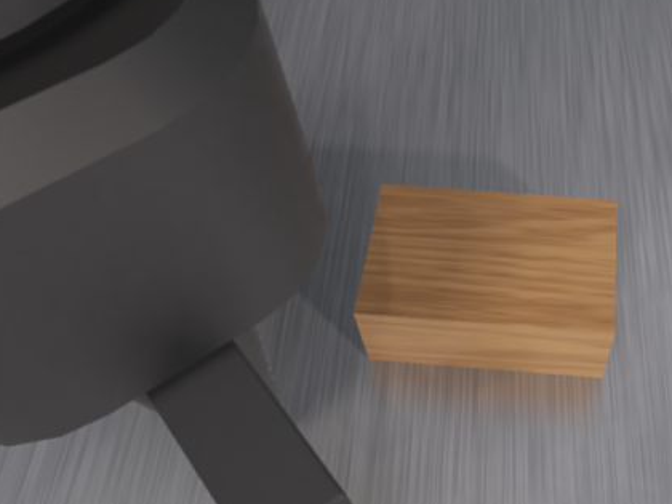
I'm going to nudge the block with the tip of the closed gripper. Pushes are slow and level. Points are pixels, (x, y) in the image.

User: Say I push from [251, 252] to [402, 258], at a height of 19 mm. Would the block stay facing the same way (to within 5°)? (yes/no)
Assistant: yes
